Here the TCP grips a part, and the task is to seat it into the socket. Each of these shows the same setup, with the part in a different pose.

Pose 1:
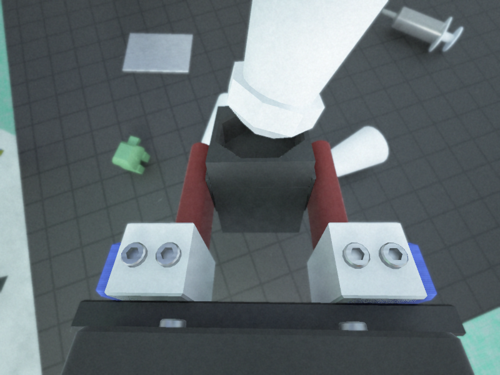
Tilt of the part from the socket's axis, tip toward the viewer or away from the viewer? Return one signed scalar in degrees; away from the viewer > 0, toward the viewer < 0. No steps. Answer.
-1

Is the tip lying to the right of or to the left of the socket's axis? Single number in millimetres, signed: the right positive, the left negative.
+1.3

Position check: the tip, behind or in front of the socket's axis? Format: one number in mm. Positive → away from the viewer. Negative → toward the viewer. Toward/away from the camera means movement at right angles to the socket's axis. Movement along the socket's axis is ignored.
-1.7

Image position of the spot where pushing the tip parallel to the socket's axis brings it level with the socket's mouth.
[263, 132]

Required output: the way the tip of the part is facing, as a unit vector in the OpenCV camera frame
[-0.30, 0.63, 0.71]

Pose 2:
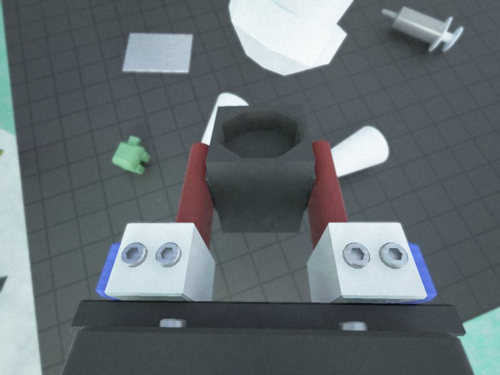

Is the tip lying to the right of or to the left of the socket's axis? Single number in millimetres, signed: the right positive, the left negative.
+2.8

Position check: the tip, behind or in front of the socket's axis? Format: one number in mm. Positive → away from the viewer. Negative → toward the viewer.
+0.6

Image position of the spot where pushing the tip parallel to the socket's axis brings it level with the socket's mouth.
[267, 128]

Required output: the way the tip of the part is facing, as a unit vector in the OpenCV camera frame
[-0.38, 0.61, 0.70]
